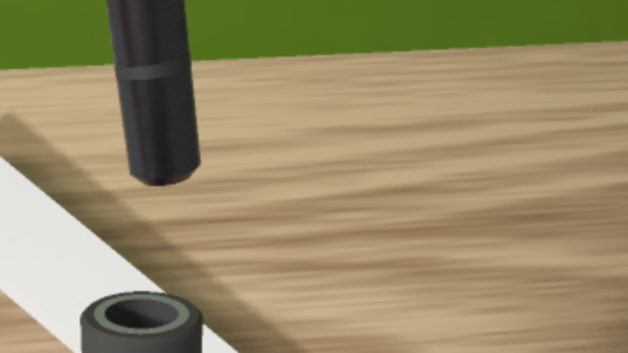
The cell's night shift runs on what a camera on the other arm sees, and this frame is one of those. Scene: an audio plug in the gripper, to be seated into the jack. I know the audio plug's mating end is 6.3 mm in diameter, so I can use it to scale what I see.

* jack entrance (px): [141, 313]
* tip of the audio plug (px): [166, 178]
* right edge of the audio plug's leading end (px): [191, 174]
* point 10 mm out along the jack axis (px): [141, 207]
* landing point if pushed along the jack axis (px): [164, 305]
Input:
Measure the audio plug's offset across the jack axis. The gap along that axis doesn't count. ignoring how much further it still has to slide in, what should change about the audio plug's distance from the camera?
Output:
make it closer
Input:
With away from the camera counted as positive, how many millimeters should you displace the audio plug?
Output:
-1.9 mm
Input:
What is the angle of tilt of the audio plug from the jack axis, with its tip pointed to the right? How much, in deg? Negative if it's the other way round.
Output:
+8
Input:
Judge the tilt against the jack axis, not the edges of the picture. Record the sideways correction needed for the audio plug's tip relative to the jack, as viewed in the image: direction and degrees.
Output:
Left, 8°
